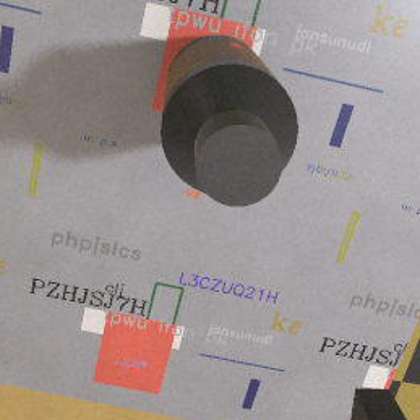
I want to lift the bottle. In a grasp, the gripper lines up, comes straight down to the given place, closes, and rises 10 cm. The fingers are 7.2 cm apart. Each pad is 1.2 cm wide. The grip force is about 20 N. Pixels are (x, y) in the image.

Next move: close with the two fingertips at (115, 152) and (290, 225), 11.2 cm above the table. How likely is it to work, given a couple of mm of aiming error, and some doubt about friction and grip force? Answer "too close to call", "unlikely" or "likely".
unlikely
